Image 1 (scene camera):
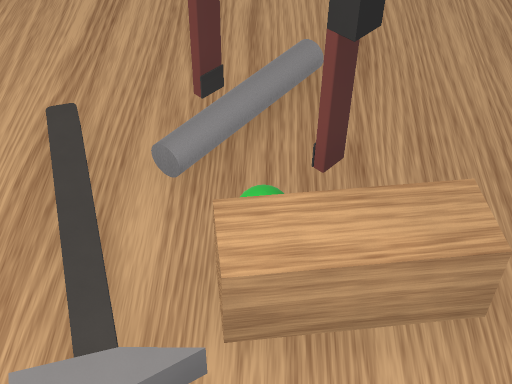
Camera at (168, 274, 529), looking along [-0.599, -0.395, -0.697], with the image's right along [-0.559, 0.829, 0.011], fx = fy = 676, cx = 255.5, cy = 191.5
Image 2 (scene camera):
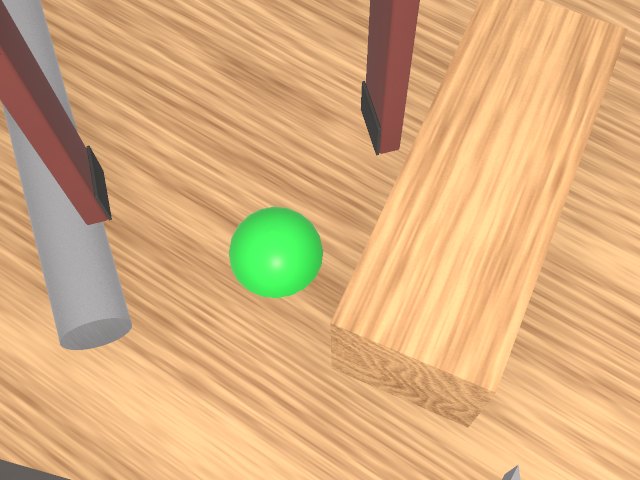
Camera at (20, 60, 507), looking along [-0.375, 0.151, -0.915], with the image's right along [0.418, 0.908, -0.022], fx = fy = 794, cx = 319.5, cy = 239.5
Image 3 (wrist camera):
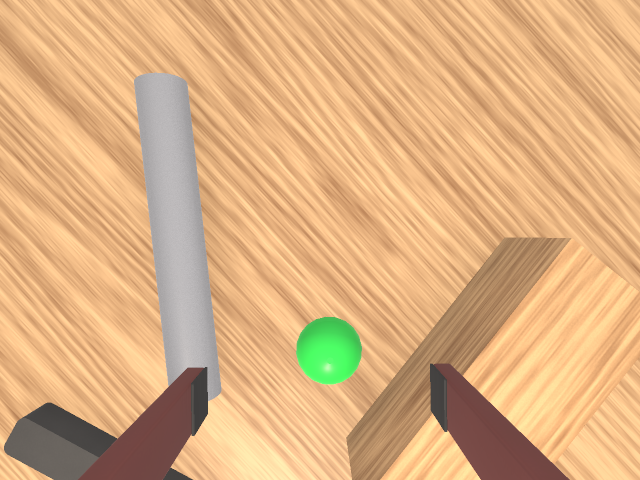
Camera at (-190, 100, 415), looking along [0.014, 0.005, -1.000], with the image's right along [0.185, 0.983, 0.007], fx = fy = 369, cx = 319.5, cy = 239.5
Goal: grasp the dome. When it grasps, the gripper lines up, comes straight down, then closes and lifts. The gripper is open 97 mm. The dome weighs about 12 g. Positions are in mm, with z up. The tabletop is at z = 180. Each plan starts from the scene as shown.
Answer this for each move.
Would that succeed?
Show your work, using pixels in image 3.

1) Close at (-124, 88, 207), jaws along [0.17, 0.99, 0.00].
Open fingertips: (233, 354) and (404, 352)
Their height above the table: 27 mm
Way in: clear.
Between the pads: nothing. They close 6 mm short of it.
Answer: No

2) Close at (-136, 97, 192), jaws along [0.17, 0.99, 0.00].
Open fingertips: (249, 324) and (409, 322)
Their height above the table: 12 mm
Way in: clear.
The fingers overlap it by 6 mm from their tips.
They meet a corner or a slope.
That's too steep for friction to hold.
Answer: No
